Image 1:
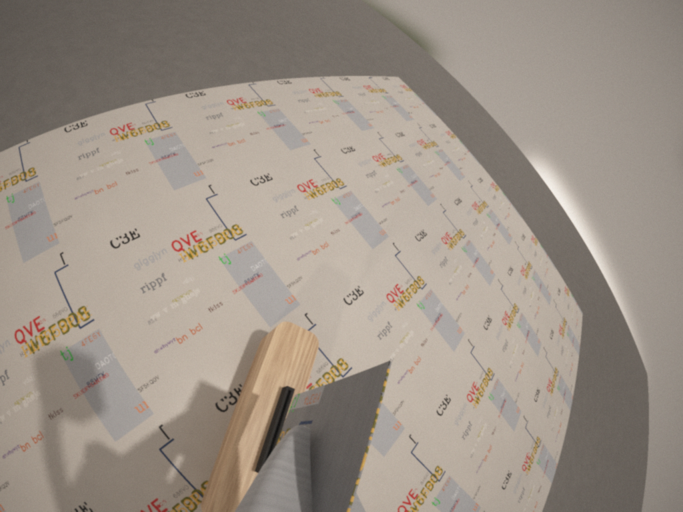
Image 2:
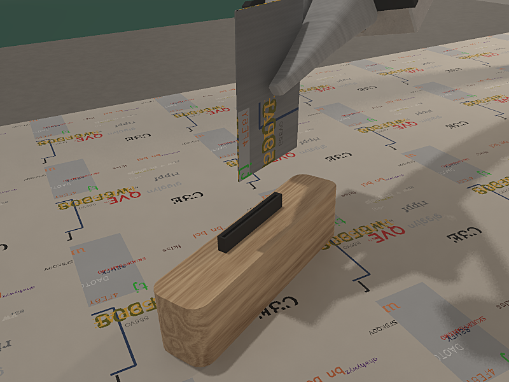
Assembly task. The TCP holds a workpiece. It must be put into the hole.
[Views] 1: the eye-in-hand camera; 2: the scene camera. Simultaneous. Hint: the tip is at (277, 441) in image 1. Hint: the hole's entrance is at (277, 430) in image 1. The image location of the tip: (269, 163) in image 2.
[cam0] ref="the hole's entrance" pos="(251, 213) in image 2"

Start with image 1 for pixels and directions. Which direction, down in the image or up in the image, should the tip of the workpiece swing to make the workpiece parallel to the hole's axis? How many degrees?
Up, 0.7 degrees

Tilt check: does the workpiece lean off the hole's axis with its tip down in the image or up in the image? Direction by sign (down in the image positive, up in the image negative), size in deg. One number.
+0.7

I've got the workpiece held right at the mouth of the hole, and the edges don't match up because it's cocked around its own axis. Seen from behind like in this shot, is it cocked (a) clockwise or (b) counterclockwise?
a

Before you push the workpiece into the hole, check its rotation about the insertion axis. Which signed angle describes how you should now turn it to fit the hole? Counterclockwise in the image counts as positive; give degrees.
+3.3°

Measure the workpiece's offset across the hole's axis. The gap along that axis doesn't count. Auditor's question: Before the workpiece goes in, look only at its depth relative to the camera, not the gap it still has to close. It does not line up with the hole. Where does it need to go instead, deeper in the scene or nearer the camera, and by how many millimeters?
Deeper in the scene, 9.5 mm

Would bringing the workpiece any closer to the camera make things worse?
Yes

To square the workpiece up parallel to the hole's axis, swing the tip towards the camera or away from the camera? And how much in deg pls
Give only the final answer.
Towards, 2.6 degrees

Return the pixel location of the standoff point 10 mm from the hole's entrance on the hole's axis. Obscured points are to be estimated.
(282, 430)

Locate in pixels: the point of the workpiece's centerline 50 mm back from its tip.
(316, 445)

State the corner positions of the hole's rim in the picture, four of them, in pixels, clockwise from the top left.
(288, 390), (291, 391), (265, 471), (262, 470)

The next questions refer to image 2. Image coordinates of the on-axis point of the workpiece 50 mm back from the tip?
(270, 76)

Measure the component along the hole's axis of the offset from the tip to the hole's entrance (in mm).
30.8 mm

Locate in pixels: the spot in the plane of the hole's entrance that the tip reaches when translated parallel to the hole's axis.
(270, 210)

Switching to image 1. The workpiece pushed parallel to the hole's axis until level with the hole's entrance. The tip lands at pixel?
(261, 439)

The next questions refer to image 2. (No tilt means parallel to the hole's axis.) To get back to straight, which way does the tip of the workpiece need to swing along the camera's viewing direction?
Toward the camera
